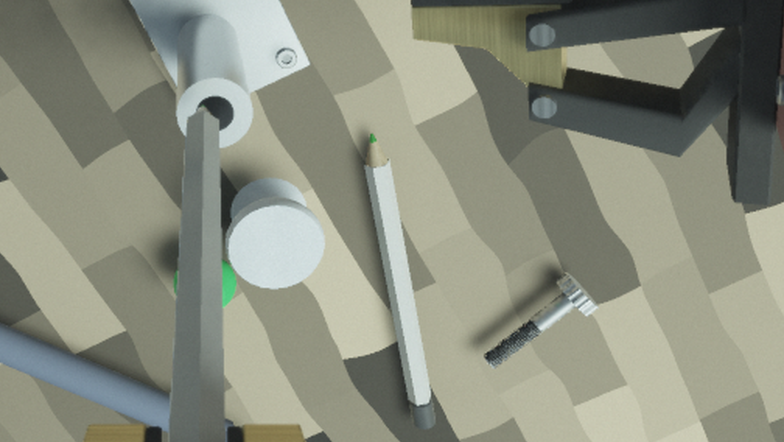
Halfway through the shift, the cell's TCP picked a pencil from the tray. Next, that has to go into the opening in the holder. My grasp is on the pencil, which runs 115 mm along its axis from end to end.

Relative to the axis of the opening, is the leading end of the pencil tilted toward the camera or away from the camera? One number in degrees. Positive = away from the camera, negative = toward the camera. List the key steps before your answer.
If it were straight, the pencil would be seen about 22° from end-on
It's seen about 26° from end-on
Its back end leans 26 - 22 = 4° away from the camera, so its leading end points toward the camera
Final answer: -4
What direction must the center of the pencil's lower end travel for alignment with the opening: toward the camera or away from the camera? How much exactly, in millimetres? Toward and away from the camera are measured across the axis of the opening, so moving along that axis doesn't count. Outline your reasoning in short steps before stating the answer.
Leading end at (202, 106), opening at (214, 113)
Gap along the axis ≈ 4.4 mm
Pushed straight in, it lands at (202, 99)
Its miss has a component of 15.2 px toward the camera
Scale that way ≈ 3.95 px/mm
Offset = 15.2 / 3.95 = 3.8 mm
Final answer: Away, 3.8 mm
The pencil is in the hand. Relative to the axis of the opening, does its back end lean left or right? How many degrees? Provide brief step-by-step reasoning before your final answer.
Leading end at (202, 106)
50 mm back along its center line: (200, 231)
If it were straight, that would be at (210, 215)
The difference has a component of 11.2 px left
At about 5.72 px/mm, that's 11.2 / 5.72 = 2.0 mm
Its back end leans asin(2.0 / 50) = 2° that way, so its leading end points right
Final answer: Left, 2°
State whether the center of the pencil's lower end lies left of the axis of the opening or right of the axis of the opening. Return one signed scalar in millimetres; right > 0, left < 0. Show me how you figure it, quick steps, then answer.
Leading end at (202, 106), opening at (214, 113)
Gap along the axis ≈ 4.4 mm
Pushed straight in, it lands at (202, 99)
Its miss has a component of 11.4 px left
Scale that way ≈ 4.26 px/mm
Offset = 11.4 / 4.26 = 2.7 mm
Final answer: -2.7
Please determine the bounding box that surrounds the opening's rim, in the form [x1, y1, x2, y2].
[195, 95, 234, 131]
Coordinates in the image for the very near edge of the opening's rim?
(213, 95)
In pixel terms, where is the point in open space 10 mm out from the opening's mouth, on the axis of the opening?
(216, 130)
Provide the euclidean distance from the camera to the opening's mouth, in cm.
20.2 cm
